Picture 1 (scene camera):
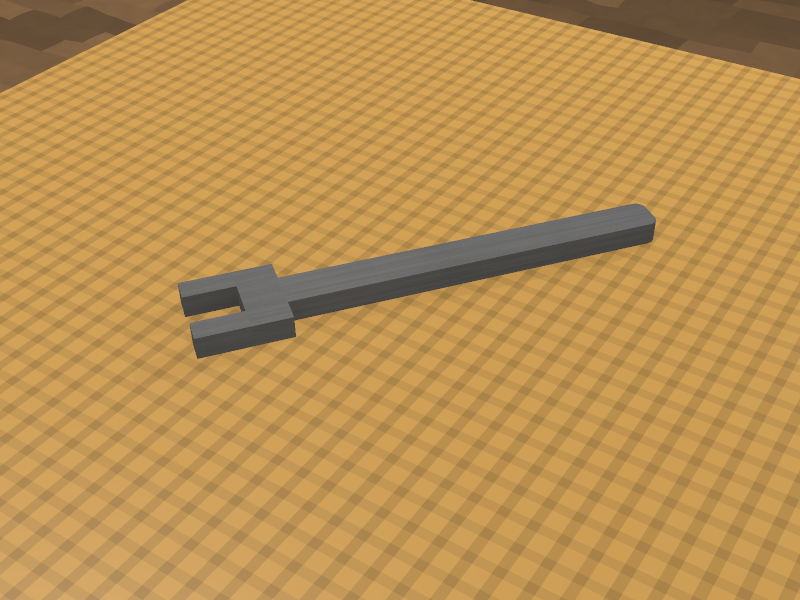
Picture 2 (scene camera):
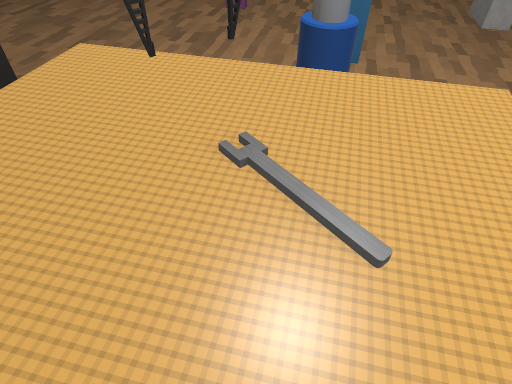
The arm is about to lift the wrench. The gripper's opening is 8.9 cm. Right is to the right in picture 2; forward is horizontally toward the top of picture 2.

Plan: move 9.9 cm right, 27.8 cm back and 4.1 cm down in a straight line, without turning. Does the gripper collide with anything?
Yes
